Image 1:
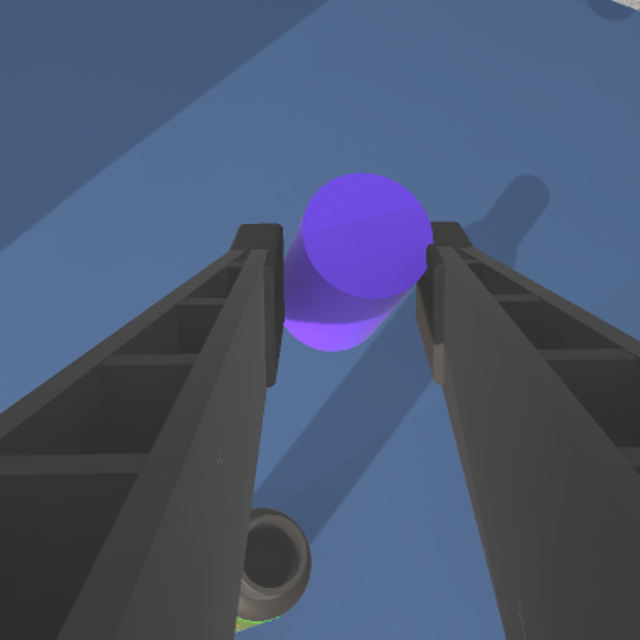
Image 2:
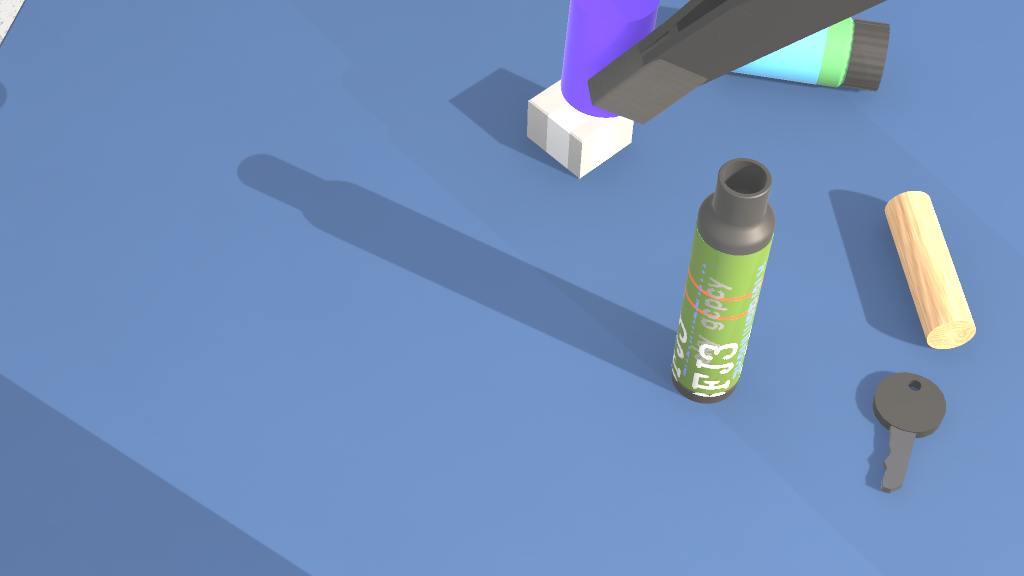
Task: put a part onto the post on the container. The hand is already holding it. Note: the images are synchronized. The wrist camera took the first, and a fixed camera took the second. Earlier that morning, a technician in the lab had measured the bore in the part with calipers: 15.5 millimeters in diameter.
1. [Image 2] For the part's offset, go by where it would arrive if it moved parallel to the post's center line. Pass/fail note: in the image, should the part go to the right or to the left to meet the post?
To the right
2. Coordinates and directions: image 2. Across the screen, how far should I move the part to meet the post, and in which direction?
38.7 mm to the right
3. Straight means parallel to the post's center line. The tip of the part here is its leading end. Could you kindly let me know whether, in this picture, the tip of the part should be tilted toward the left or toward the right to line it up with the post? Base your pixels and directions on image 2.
The tip should be tilted toward the right.
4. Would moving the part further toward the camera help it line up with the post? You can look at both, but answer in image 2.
No
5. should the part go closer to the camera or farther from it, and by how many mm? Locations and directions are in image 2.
farther from the camera, 7.4 mm
